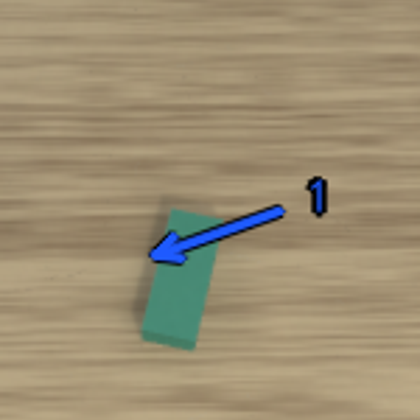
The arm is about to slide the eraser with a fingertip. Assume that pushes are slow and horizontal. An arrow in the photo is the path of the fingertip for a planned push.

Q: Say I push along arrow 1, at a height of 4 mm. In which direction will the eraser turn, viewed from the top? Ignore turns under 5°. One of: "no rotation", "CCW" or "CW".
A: CCW
